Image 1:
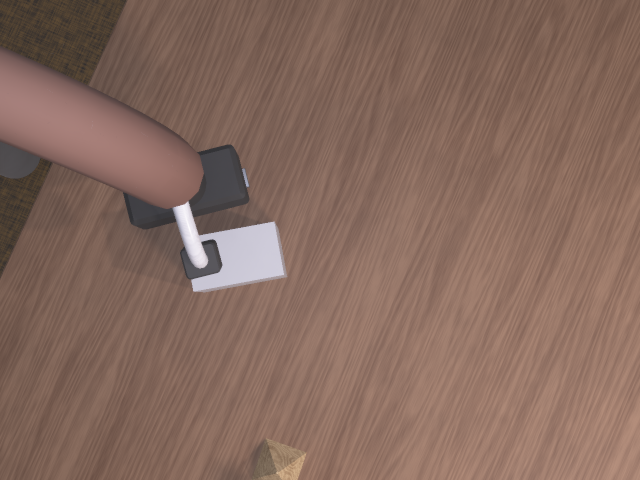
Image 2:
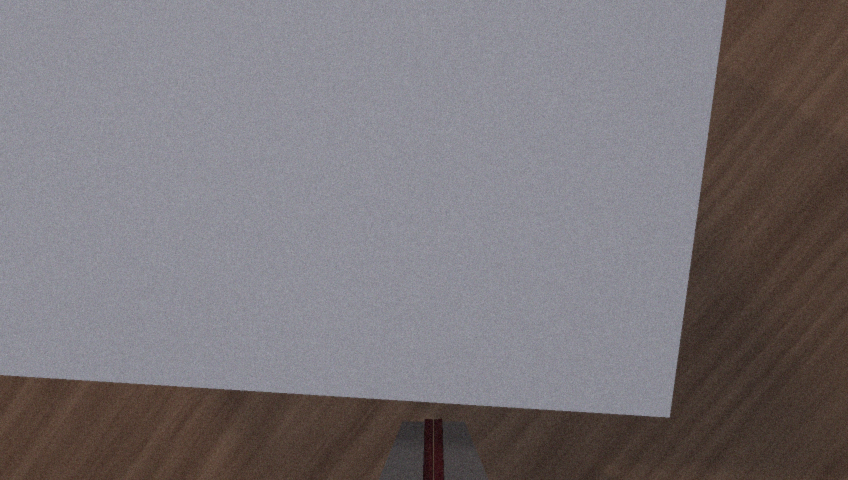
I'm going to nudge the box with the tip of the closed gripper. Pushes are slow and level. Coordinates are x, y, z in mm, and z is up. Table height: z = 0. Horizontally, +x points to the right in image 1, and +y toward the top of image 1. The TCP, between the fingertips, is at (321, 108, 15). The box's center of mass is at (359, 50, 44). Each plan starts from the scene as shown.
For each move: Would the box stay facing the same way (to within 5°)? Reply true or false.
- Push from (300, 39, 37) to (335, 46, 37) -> true
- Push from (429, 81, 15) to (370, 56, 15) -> true
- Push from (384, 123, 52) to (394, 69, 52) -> false
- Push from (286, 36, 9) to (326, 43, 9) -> true
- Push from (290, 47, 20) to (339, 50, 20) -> true
